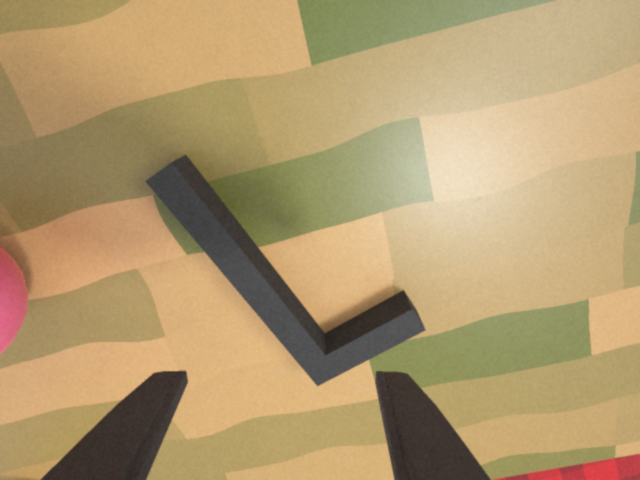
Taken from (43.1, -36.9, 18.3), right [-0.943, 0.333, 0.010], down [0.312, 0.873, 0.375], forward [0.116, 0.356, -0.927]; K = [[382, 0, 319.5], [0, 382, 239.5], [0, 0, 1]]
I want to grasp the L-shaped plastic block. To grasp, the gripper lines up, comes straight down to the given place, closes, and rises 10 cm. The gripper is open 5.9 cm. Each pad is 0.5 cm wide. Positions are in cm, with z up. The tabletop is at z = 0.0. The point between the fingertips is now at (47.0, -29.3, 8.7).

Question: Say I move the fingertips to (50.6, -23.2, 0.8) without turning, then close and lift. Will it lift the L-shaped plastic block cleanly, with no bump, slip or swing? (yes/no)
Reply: no
